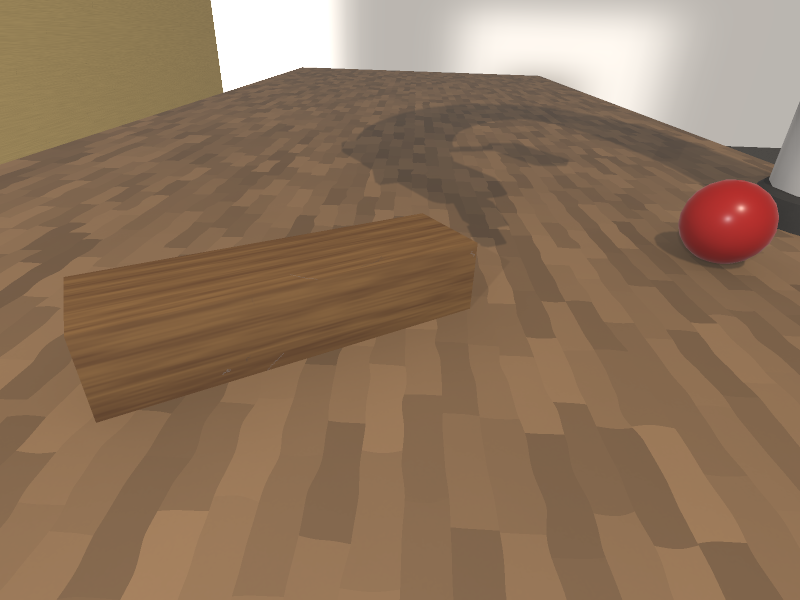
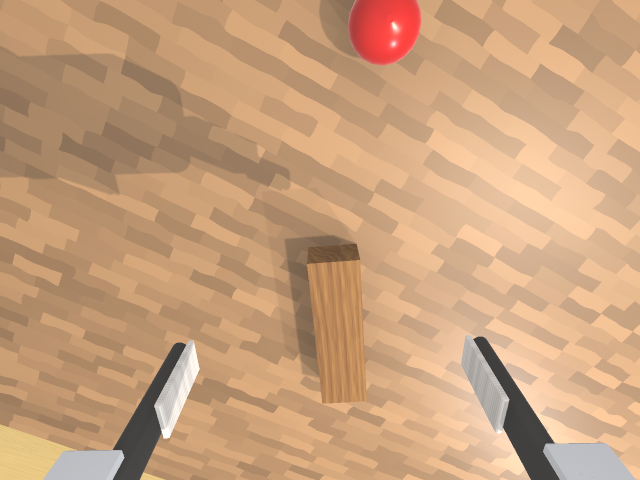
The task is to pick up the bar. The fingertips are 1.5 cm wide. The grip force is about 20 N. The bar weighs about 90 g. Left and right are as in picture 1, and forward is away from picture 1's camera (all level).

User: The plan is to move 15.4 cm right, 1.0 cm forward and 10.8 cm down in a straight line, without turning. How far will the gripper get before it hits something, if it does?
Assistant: All the way
